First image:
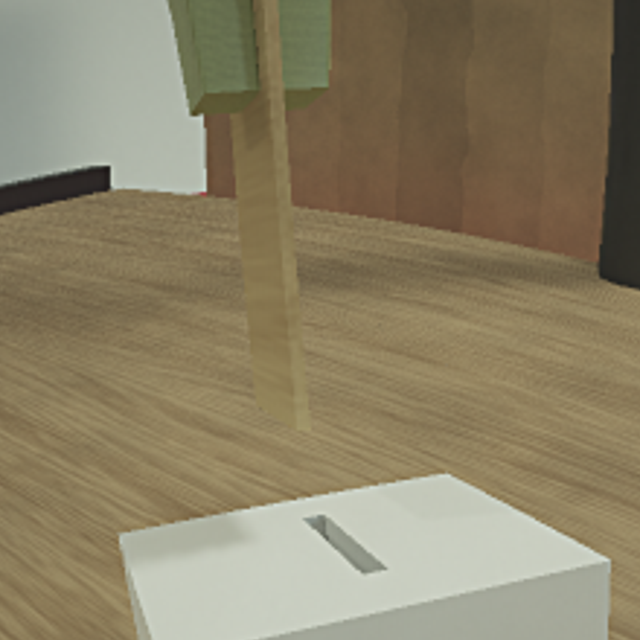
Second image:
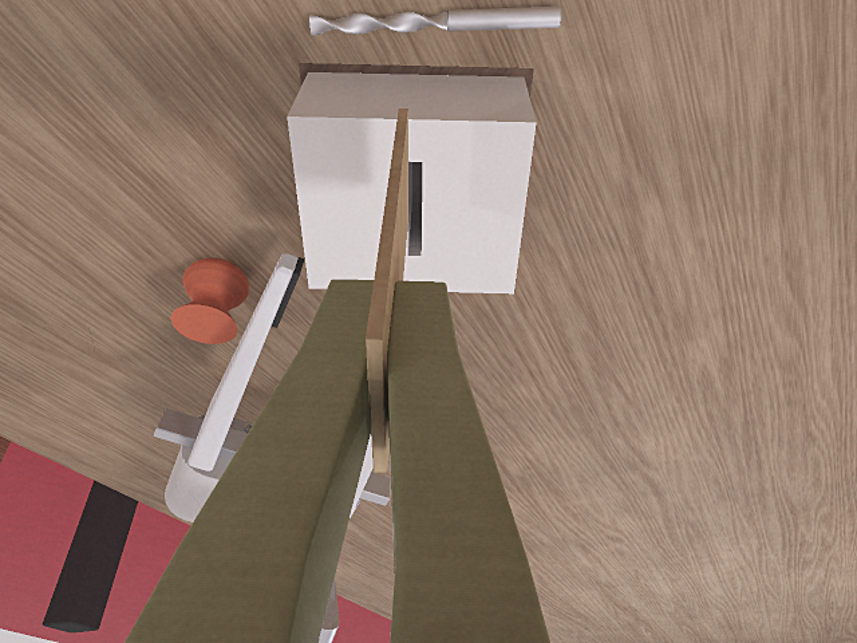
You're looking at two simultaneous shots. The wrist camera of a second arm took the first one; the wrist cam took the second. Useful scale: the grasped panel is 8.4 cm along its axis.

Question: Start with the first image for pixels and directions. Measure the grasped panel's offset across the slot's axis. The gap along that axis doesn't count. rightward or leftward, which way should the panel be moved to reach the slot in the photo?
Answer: rightward
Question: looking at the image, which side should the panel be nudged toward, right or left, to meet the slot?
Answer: right
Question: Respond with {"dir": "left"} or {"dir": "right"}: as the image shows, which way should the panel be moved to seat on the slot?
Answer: {"dir": "right"}
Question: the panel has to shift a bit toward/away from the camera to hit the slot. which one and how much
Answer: toward, 22.0 mm
